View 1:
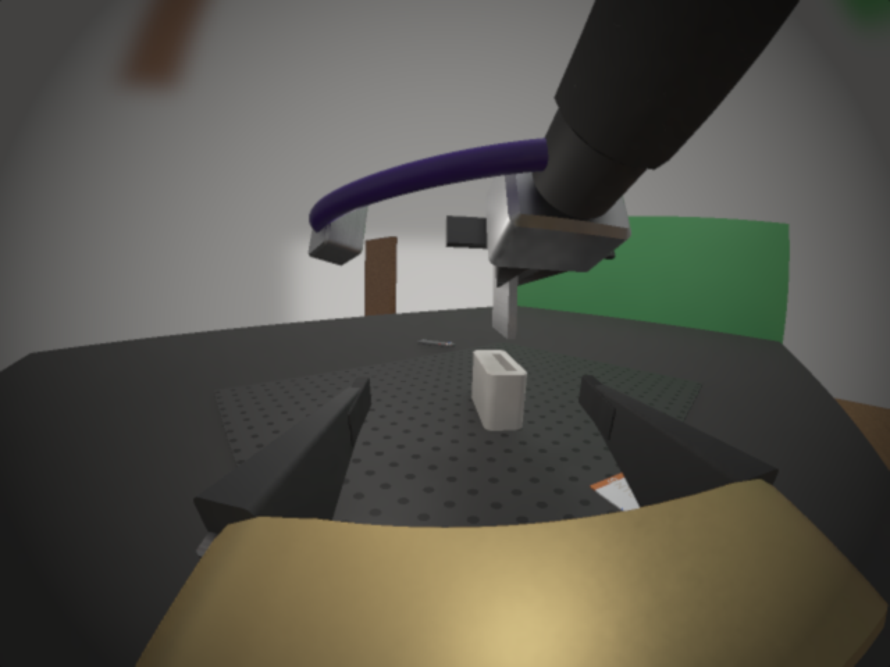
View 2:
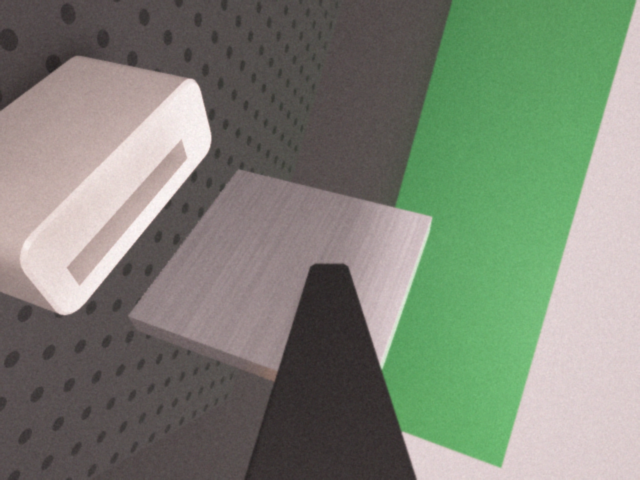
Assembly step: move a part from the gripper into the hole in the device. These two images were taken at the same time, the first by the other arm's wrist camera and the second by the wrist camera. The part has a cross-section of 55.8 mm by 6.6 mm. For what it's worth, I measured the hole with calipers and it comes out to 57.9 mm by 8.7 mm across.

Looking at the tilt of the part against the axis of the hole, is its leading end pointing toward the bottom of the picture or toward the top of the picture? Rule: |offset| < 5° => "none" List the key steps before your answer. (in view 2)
Leading end at [192, 241]
50 mm back along its center line: [363, 292]
If it were straight, that would be at [364, 293]
The difference has a component of 0.5 px toward the top of the picture
At about 4.0 px/mm, that's 0.5 / 4.0 = 0.1 mm
Its tail end leans asin(0.1 / 50) = 0° that way
Answer: none
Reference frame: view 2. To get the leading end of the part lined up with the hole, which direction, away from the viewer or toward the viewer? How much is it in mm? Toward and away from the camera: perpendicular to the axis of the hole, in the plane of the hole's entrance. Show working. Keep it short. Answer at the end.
View 2: leading end at [192, 241], hole at [135, 205]
View 1: leading end at [503, 332], hole at [503, 361]
Let g be the gap along the axis, d the offset away from view 2's camera, and s the offset downward in view 2
s ≈ 5.3 mm
In view 2 it looks 16.9 mm out along the axis: 0.81 g + 0.58 d - 0.01 s = 16.9
In view 1 it looks -1.5 mm across the axis (right is positive): 0.66 d + 0.75 s = -1.5
Solving: g = 26.9 mm, d = -8.3 mm
Answer: away, 8.3 mm
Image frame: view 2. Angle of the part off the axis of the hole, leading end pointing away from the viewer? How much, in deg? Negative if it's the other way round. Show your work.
If it were straight, the part would be seen about 61° from end-on
It's seen about 60° from end-on
Its tail end leans 61 - 60 = 1° toward the viewer, so its leading end points away from the viewer
Answer: +1
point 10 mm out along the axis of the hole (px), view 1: [503, 350]
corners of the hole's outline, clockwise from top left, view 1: [491, 353], [500, 353], [517, 370], [506, 370]
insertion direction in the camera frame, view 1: [-0.02, 0.99, 0.17]
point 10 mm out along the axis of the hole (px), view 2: [162, 213]
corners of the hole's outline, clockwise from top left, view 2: [181, 138], [187, 158], [79, 286], [66, 267]
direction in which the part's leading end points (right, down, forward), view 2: [-0.93, -0.26, 0.28]
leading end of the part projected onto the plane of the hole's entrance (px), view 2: [113, 217]
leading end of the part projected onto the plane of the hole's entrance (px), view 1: [501, 364]
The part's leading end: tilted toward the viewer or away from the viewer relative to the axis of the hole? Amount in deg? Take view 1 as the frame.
away, 1°
